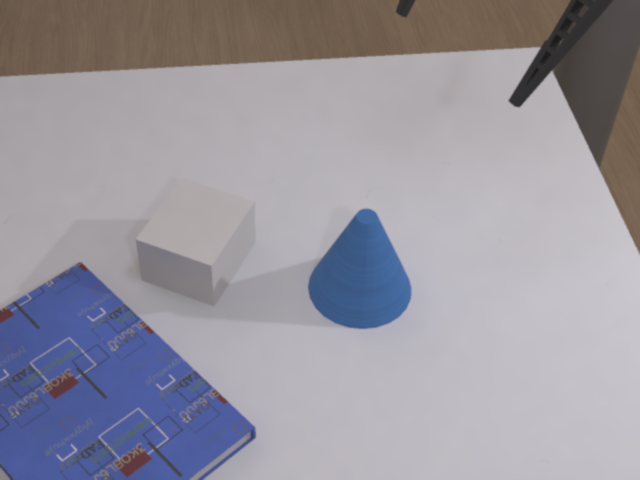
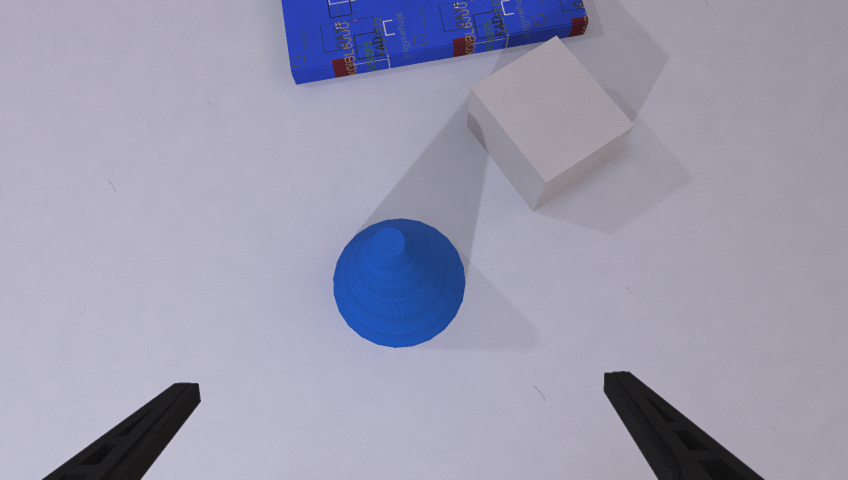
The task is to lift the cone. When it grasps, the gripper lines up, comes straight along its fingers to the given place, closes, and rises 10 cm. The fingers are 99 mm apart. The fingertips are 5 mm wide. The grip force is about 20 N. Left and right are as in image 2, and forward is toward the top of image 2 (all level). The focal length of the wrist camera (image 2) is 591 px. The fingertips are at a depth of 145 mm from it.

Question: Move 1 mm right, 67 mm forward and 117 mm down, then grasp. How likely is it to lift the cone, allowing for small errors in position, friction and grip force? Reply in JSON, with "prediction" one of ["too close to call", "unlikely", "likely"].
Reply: {"prediction": "likely"}
